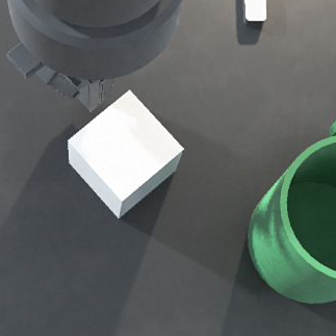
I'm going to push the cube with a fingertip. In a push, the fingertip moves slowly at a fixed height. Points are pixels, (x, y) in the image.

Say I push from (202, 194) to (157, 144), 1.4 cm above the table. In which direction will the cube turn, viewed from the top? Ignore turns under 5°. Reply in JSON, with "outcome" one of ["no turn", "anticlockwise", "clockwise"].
{"outcome": "anticlockwise"}
